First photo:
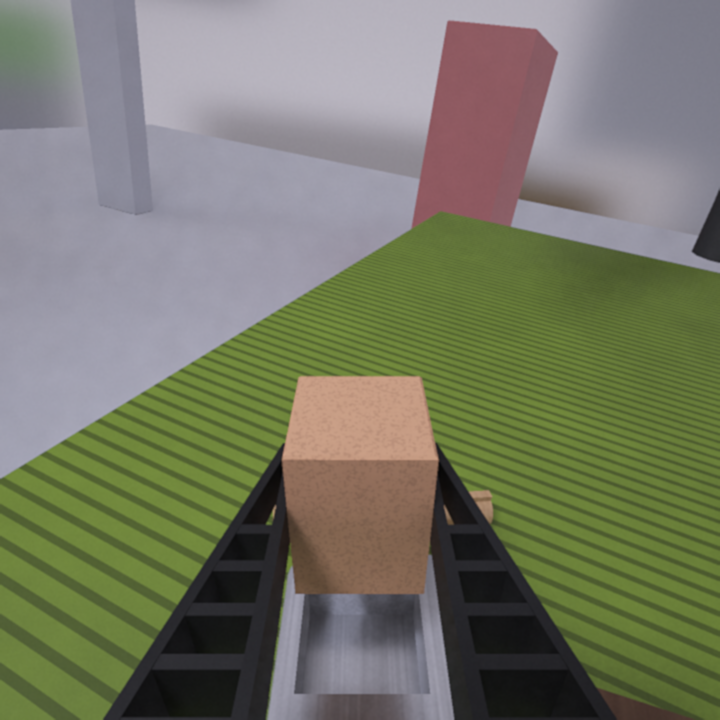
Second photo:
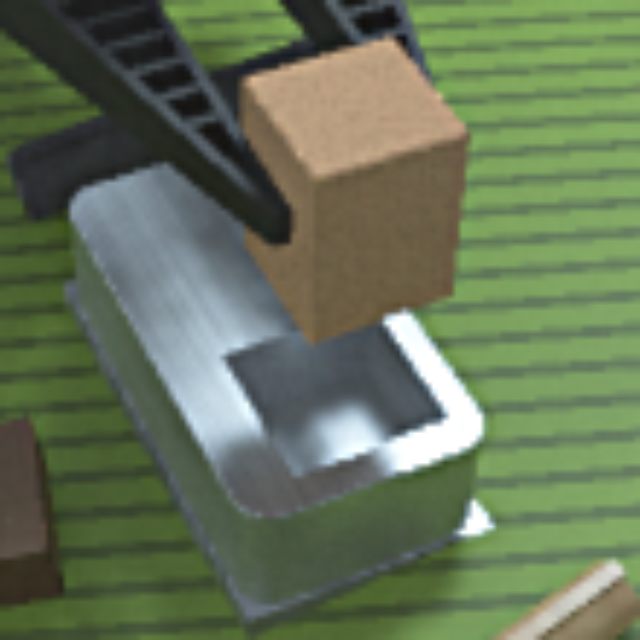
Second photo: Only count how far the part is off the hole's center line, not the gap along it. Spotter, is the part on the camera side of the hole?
Yes

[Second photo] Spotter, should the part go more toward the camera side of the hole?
No

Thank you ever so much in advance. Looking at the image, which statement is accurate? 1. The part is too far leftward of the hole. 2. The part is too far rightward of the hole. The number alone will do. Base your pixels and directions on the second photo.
2

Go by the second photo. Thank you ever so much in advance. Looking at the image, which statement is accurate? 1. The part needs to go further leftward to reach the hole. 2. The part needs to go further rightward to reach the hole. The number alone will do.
1

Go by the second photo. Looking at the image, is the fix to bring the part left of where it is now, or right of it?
The fix is to bring it left.
